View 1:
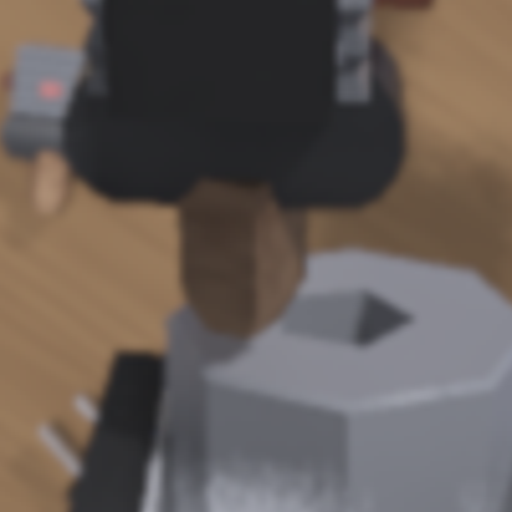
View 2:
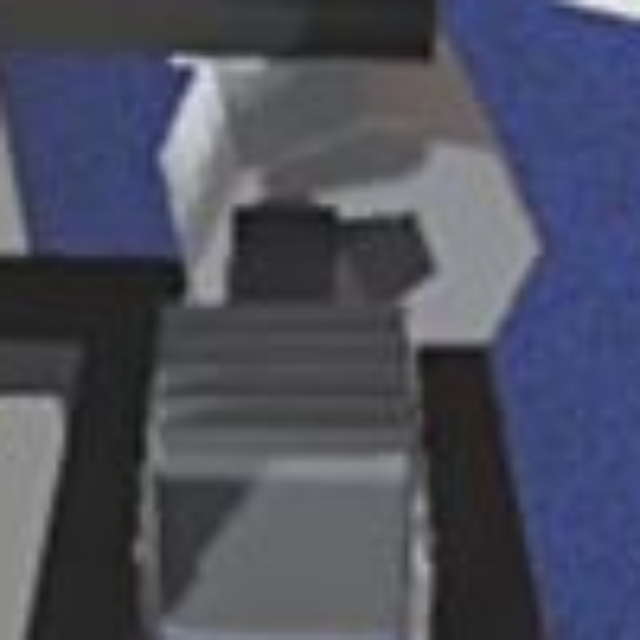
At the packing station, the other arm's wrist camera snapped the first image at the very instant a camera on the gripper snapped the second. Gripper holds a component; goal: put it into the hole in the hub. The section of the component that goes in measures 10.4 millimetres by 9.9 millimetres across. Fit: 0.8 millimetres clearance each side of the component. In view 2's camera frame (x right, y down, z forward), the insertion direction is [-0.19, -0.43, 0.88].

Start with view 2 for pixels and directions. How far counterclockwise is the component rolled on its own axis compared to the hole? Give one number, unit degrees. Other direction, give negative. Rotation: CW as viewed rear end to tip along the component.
0
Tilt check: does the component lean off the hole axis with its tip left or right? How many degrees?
10 degrees right
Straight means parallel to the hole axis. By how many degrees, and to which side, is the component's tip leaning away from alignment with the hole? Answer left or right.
10 degrees, right
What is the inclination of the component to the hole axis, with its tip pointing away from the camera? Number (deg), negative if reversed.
+3
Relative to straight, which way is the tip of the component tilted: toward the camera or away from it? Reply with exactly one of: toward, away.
away
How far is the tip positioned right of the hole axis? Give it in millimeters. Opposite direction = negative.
-6.2
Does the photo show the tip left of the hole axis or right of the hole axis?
left
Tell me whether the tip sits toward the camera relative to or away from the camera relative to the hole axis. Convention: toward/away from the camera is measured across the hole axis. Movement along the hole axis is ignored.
toward
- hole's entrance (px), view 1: (343, 316)
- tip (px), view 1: (240, 318)
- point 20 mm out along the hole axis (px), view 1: (349, 99)
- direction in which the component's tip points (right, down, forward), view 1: [-0.02, 0.90, 0.43]
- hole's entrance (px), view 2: (374, 262)
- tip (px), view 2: (285, 220)
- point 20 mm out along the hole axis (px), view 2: (424, 403)
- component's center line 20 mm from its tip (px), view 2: (285, 365)
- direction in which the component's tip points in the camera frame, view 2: [-0.01, -0.43, 0.90]
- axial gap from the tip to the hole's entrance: 3.5 mm
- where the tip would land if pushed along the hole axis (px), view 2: (278, 196)
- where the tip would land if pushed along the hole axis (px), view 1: (240, 357)
